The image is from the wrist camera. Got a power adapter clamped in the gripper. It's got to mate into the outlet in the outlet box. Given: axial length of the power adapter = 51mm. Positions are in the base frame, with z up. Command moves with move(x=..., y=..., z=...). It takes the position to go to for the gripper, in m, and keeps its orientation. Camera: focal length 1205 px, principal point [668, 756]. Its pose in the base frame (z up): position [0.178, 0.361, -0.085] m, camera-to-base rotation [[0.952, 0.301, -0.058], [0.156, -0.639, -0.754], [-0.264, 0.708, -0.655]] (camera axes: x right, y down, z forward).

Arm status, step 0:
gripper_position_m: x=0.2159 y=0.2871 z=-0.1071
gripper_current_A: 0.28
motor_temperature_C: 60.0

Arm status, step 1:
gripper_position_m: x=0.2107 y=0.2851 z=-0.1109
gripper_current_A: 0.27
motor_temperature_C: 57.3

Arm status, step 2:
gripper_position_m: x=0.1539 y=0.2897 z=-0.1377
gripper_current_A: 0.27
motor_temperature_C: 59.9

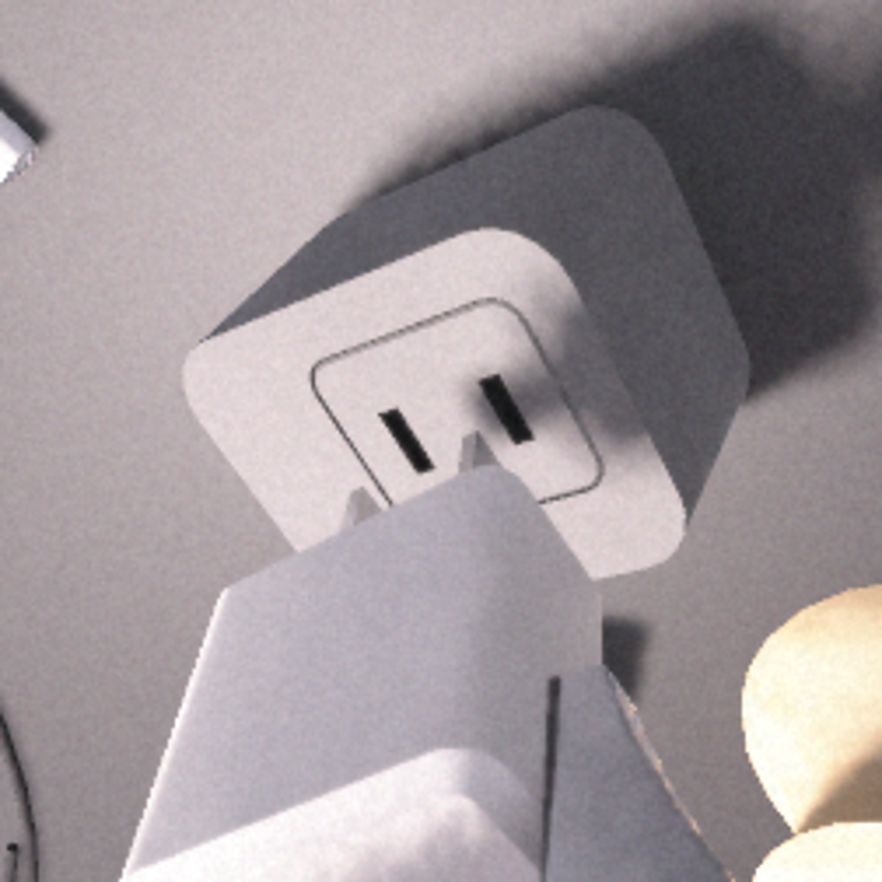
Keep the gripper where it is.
move(x=0.1539, y=0.2897, z=-0.1377)
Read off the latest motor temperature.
59.9 C
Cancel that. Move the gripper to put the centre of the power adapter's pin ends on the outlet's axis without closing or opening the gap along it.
move(x=0.1522, y=0.2893, z=-0.1377)
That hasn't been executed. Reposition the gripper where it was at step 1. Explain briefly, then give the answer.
Now at x=0.1539 y=0.2897 z=-0.1377
Move by x=0.0568 y=-0.0046 z=0.0268
x: 0.1539 + 0.0568 = 0.2107
y: 0.2897 - 0.0046 = 0.2851
z: -0.1377 + 0.0268 = -0.1109
=> move(x=0.2107, y=0.2851, z=-0.1109)
